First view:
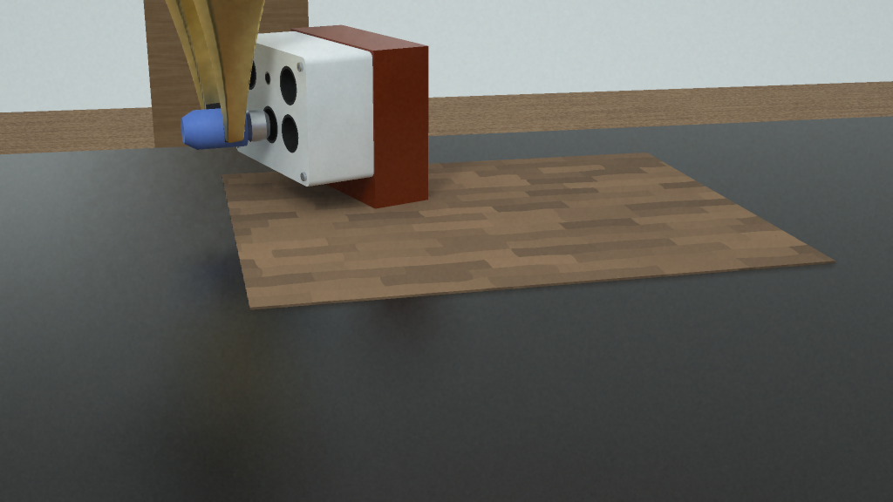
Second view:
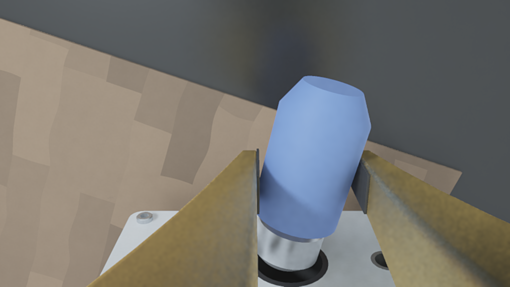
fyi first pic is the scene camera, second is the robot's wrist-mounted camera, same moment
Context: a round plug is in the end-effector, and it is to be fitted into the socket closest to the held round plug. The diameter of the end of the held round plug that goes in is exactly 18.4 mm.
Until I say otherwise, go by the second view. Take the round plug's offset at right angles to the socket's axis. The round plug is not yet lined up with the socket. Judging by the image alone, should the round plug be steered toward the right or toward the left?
Toward the right
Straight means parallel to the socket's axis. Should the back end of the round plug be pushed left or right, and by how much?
Left, 13°
